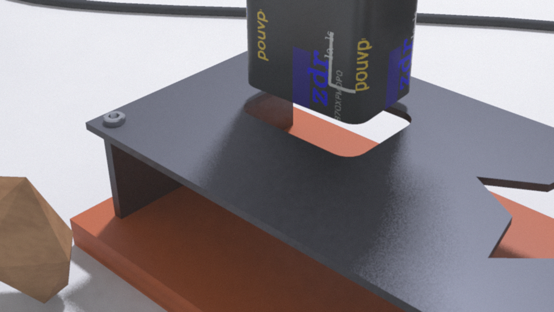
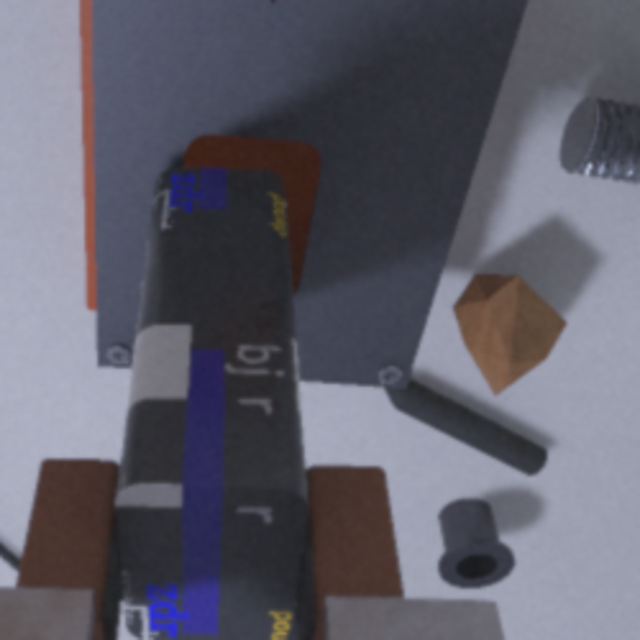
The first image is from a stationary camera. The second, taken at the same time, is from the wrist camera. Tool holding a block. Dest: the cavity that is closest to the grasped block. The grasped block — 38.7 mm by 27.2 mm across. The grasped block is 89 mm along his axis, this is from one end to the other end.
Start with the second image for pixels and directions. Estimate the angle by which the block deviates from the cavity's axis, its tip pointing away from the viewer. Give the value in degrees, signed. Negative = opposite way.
1
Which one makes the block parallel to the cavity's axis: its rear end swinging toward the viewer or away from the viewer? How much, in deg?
away, 1°
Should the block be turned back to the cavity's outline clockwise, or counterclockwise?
clockwise
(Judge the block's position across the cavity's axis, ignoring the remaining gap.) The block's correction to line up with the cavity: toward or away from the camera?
Toward
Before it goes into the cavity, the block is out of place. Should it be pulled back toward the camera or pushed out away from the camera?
Pulled back
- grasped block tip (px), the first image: (327, 85)
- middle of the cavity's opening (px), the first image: (326, 113)
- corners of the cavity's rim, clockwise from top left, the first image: (235, 108), (305, 73), (419, 117), (351, 161)
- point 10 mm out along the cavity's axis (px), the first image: (326, 79)
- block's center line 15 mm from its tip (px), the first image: (329, 34)
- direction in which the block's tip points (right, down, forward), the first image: [0.00, 0.84, 0.54]
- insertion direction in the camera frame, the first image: [0.02, 0.85, 0.53]
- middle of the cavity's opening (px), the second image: (245, 224)
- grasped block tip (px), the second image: (218, 250)
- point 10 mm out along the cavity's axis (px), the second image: (245, 249)
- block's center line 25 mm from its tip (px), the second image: (216, 318)
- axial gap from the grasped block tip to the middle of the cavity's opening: 4.5 mm
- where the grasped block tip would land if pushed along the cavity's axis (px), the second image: (218, 238)
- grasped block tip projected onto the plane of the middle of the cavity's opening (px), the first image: (327, 100)
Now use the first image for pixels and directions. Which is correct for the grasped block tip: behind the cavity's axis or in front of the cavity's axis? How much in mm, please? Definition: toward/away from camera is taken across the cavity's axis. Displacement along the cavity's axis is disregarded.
behind, 7.0 mm
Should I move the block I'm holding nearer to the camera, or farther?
I should move it nearer.
